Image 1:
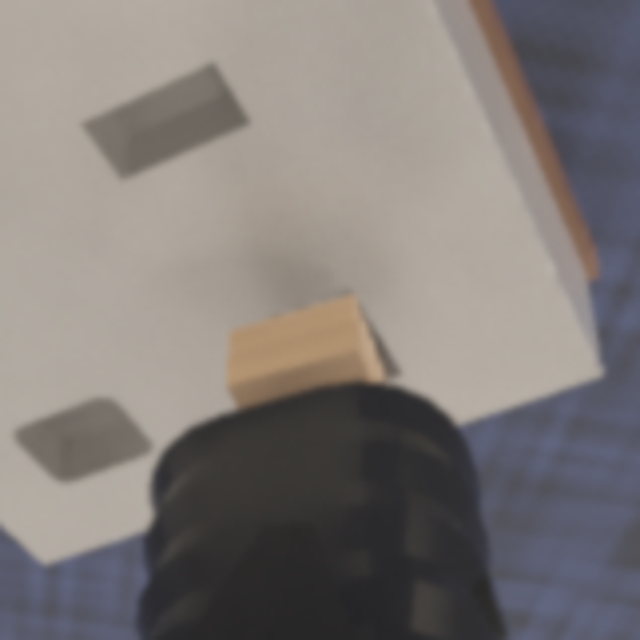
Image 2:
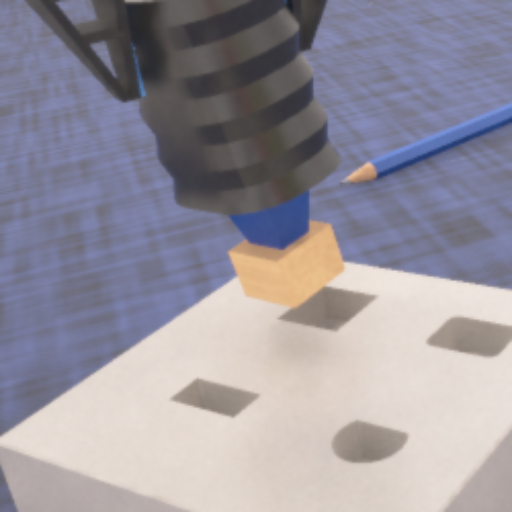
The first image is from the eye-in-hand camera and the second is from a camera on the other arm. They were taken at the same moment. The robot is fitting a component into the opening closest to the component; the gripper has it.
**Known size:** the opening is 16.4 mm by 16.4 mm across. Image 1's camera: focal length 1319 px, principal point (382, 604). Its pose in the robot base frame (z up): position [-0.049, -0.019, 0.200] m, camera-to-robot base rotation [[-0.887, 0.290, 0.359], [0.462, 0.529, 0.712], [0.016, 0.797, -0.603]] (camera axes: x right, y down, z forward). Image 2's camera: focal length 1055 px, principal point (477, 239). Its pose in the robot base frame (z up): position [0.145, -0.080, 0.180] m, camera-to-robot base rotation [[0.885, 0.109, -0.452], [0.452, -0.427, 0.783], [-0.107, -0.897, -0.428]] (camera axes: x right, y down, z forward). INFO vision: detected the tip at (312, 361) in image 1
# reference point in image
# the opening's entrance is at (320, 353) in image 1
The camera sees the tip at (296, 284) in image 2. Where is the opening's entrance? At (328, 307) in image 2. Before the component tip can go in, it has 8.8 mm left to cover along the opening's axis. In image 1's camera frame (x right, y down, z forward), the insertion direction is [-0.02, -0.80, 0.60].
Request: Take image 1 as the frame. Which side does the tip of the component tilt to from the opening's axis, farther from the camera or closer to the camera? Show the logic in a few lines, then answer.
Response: Tip at (312, 361)
20 mm back along its center line: (315, 465)
If it were straight, that would be at (310, 481)
The difference has a component of 14.9 px closer to the camera
At about 6.01 px/mm, that's 14.9 / 6.01 = 2.5 mm
Its tail end leans asin(2.5 / 20) = 7° that way, so its tip points farther from the camera
Answer: farther

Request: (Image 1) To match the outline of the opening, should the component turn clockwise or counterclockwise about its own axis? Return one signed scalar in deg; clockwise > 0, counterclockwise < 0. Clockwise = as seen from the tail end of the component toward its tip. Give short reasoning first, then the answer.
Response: Across its tip, its midline runs from (255, 378) to (371, 345)
Matched to the opening, that would run from (259, 384) to (367, 337)
So it's rolled about 9° clockwise
Answer: -9

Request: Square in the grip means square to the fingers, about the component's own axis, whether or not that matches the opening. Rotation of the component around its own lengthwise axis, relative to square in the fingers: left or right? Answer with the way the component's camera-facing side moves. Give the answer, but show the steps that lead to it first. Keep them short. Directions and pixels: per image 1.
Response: Across its tip, its midline runs from (255, 378) to (371, 345)
Square in the fingers, that would run from (252, 366) to (373, 356)
So it's rolled about 14° left
Answer: left

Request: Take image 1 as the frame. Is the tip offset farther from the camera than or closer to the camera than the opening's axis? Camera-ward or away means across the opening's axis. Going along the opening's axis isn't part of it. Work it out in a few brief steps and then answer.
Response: Image 1: tip at (312, 361), opening at (320, 353)
Image 2: tip at (296, 284), opening at (328, 307)
Let g be the gap along the axis, d the offset away from image 1's camera, and s the offset to the right in image 1
s ≈ -1.0 mm
In image 1 it looks 1.0 mm out along the axis: 0.67 g + 0.74 d = 1.0
In image 2 it looks -5.8 mm across the axis (right is positive): 0.94 d - 0.34 s = -5.8
Solving: g = 8.7 mm, d = -6.5 mm
Answer: closer
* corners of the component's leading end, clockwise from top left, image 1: (233, 329), (352, 294), (388, 392), (276, 423)
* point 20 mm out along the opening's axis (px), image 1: (319, 465)
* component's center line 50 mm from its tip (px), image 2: (217, 68)
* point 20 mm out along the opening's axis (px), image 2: (312, 226)
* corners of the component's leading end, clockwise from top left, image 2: (248, 296), (297, 261), (343, 271), (294, 308)
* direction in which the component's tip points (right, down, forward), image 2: [0.23, 0.86, 0.46]
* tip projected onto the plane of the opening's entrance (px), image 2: (303, 319)
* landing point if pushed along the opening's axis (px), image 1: (314, 314)

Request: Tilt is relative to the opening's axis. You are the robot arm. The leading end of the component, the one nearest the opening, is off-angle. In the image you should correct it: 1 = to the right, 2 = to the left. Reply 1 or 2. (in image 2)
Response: 2

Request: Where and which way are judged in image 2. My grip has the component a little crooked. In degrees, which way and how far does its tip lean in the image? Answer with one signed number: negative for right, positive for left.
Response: -7°
